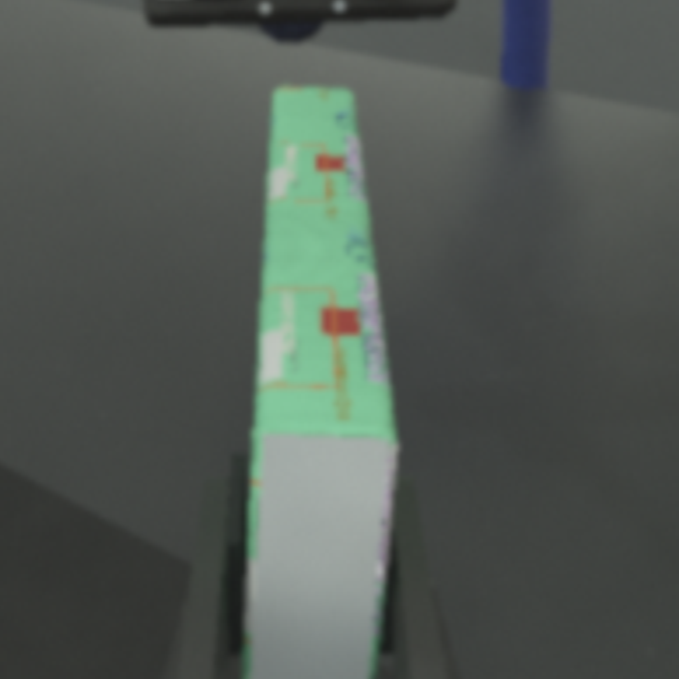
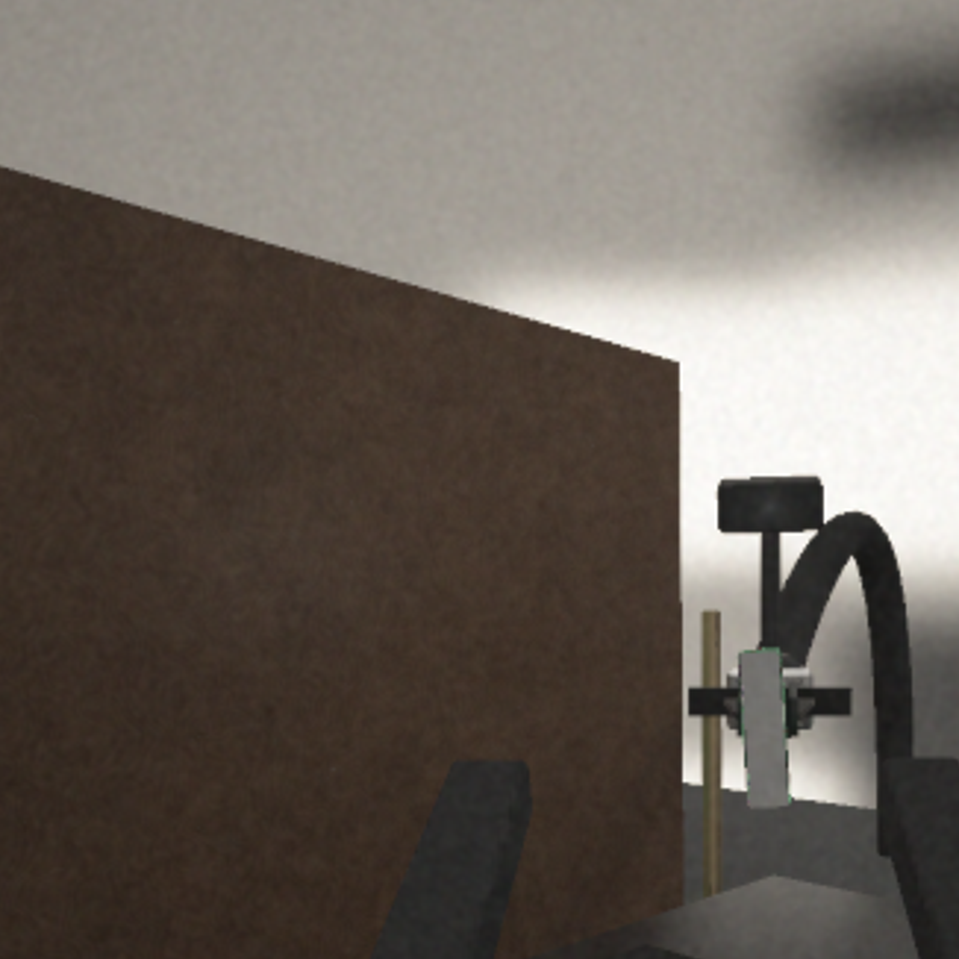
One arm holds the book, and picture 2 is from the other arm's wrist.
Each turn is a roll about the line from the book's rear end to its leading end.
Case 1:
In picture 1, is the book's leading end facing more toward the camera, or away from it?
Away
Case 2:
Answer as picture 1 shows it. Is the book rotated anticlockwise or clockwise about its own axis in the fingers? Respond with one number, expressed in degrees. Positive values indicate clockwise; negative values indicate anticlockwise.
4
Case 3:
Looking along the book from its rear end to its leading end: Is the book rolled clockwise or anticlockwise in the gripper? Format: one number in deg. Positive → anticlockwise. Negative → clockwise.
-4
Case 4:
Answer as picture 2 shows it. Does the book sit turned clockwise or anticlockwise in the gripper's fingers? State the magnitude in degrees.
Anticlockwise, 4°
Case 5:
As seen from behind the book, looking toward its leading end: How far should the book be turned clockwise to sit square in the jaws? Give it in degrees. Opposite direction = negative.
-4
